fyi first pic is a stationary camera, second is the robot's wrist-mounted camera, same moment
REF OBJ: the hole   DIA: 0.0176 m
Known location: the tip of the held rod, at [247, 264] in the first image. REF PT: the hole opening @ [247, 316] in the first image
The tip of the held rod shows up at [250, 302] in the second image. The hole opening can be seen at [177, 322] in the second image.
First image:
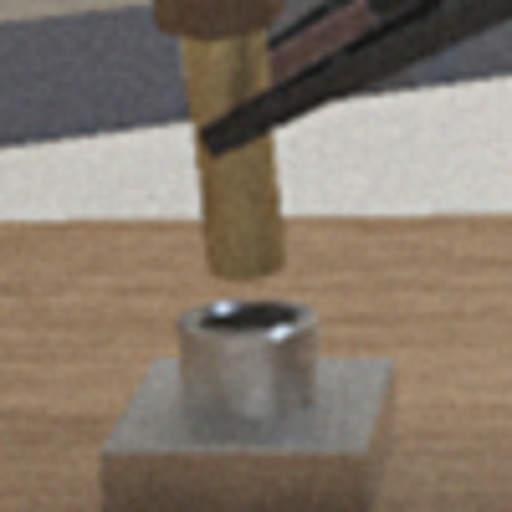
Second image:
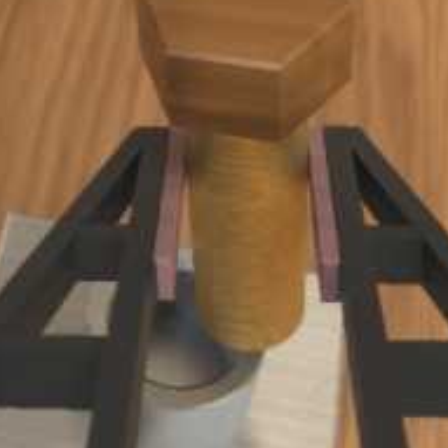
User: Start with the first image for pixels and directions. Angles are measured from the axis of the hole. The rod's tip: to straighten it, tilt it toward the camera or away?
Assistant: Toward, by 8°.
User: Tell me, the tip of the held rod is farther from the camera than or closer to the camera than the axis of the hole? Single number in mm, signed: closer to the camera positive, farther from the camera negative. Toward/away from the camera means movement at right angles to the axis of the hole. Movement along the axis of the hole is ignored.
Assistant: -9
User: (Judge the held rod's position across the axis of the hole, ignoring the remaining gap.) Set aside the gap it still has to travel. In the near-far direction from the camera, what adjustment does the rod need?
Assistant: Move it nearer the camera.
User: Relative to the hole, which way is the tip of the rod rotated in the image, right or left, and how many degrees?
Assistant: Right, 3 degrees
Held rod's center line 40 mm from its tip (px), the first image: [224, 50]
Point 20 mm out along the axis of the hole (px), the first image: [242, 204]
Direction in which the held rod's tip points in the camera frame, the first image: [0.10, 0.90, 0.42]
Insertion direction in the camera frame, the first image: [0.05, 0.96, 0.29]
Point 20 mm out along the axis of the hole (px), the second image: [192, 241]
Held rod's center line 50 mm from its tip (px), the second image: [242, 37]
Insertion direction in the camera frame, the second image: [-0.05, 0.72, 0.69]
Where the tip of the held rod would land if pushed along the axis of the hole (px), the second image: [243, 329]
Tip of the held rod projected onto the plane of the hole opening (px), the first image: [248, 303]
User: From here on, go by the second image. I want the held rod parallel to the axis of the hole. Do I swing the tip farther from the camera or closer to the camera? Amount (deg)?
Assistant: Farther, 1°
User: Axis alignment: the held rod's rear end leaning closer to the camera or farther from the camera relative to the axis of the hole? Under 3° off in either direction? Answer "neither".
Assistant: neither
